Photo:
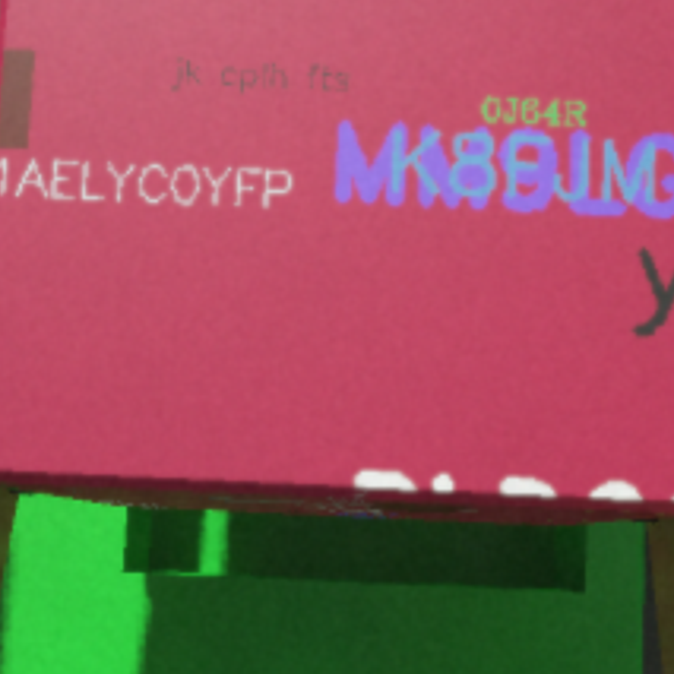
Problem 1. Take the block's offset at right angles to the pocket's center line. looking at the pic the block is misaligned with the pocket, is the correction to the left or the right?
to the right

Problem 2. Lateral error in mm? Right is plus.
-1.8 mm

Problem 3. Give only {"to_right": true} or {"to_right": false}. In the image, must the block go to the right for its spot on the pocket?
{"to_right": true}

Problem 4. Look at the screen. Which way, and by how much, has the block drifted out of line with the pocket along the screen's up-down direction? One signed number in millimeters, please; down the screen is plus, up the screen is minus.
-4.2 mm

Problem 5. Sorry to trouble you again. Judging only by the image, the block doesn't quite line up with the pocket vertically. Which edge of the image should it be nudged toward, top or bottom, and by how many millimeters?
Bottom, 4.2 mm
